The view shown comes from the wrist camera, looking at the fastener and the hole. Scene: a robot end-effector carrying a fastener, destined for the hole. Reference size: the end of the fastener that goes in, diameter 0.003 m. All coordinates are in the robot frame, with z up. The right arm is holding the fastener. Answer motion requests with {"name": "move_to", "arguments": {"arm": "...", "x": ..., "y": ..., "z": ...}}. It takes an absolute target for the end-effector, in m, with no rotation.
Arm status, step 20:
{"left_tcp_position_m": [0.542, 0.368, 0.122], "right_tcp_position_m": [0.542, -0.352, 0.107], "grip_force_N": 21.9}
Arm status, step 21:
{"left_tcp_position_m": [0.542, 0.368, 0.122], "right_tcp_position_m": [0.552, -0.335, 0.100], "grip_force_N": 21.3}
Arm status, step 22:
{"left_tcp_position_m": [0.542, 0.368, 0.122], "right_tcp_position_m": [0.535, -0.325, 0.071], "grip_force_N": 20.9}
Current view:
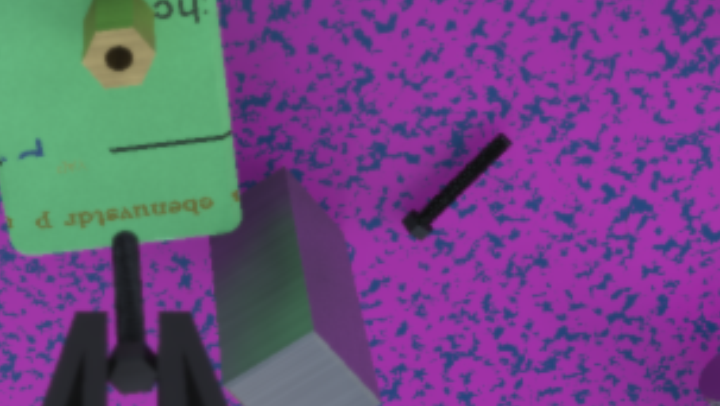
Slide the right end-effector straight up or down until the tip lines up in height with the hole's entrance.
{"name": "move_to", "arguments": {"arm": "right", "x": 0.535, "y": -0.325, "z": 0.029}}
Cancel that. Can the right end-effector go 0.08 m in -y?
{"name": "move_to", "arguments": {"arm": "right", "x": 0.535, "y": -0.405, "z": 0.071}}
